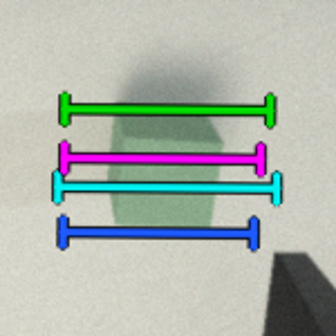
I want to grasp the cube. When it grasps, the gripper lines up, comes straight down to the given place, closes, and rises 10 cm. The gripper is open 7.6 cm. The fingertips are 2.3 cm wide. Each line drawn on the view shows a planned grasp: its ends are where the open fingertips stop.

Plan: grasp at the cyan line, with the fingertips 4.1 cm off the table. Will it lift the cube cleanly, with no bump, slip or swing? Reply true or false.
false
